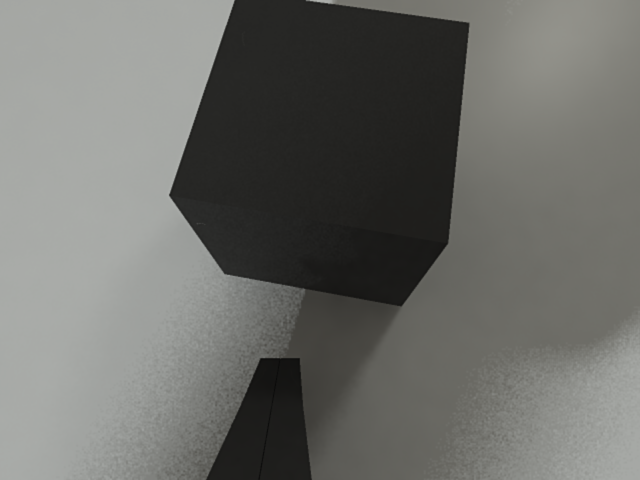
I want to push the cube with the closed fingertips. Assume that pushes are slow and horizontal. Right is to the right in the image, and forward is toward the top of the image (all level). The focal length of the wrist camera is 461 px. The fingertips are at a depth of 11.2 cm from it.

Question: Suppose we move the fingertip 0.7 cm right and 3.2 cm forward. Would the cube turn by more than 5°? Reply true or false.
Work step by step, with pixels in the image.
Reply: The push goes from (282, 382) to (312, 256).
In the image, it goes mostly up.
The center of mass is at (329, 166). Projected to the push's height, it's at (328, 198).
The push's line passes through the center of mass.
Pushing up, through the center of mass, slides it with almost no turn.
Answer: false
